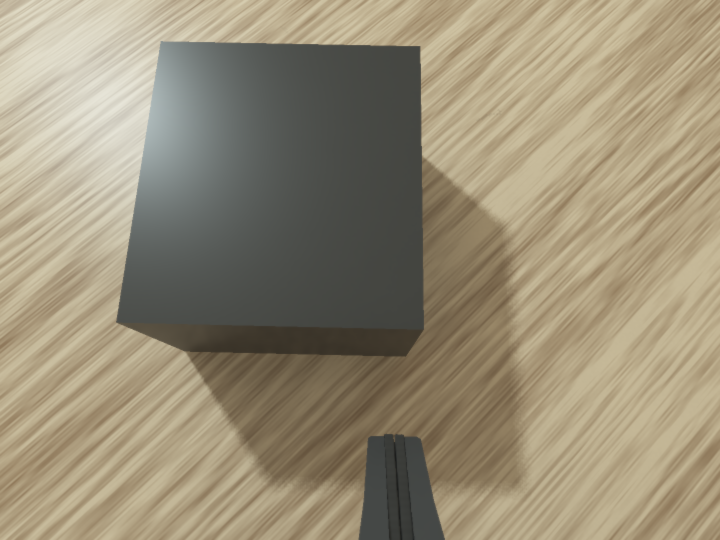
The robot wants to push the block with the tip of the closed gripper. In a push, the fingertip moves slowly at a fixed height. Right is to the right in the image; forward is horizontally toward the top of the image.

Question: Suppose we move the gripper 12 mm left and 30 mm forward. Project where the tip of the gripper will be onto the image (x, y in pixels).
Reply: (328, 293)

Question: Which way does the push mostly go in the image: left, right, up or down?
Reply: up

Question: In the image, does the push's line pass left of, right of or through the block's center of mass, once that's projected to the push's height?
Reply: Through it

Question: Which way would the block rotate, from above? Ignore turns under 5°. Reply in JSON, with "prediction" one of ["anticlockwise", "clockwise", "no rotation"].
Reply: {"prediction": "no rotation"}

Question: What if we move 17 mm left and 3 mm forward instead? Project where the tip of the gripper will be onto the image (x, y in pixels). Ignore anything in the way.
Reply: (299, 433)

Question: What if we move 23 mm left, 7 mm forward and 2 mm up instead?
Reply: (268, 411)
